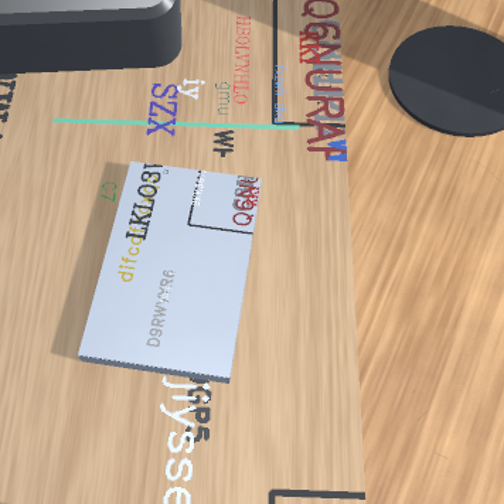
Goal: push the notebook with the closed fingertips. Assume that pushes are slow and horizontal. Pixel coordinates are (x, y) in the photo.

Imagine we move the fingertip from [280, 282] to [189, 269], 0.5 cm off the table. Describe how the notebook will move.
It slides along with almost no turn.
